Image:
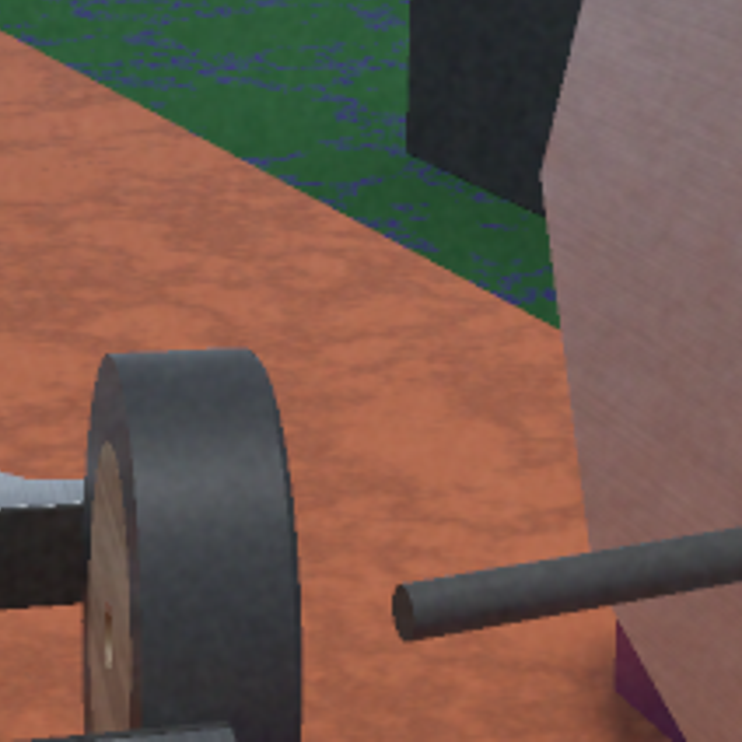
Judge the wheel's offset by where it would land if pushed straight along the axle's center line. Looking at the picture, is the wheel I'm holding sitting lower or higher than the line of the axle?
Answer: higher
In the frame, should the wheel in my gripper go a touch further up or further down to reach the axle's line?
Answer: down
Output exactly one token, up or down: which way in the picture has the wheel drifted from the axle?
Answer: up
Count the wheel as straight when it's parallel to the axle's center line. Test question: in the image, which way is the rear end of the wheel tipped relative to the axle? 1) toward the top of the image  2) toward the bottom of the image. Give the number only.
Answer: 1
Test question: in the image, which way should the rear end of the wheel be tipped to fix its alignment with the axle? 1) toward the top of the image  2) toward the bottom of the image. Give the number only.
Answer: 2
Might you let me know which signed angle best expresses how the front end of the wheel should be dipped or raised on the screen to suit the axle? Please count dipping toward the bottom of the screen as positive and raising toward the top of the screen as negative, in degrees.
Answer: -5.0°
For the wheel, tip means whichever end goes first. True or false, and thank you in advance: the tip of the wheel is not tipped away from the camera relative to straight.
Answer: True
